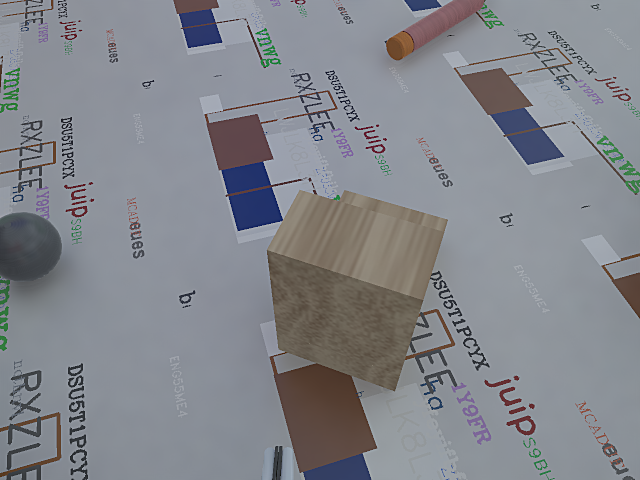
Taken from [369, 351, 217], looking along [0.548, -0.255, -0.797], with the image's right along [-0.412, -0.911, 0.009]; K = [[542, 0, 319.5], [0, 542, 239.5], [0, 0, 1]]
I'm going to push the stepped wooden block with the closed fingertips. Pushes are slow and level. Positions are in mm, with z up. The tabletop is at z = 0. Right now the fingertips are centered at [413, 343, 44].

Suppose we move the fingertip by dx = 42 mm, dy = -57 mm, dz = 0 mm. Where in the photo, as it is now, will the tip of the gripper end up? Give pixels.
[378, 294]

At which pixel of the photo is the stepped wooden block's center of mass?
[359, 284]

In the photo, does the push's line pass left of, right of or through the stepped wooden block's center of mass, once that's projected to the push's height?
Right of it

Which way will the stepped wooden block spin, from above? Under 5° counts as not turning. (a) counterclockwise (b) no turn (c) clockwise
a
